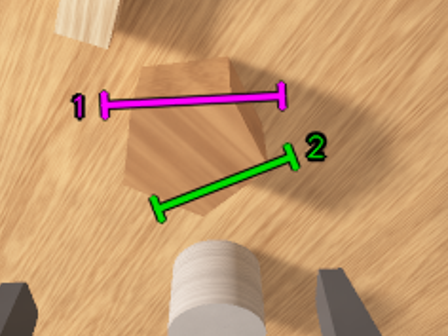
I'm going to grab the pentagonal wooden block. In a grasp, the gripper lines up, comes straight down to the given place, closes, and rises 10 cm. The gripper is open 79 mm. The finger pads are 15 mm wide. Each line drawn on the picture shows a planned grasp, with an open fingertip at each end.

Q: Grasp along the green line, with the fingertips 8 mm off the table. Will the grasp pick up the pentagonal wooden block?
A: No
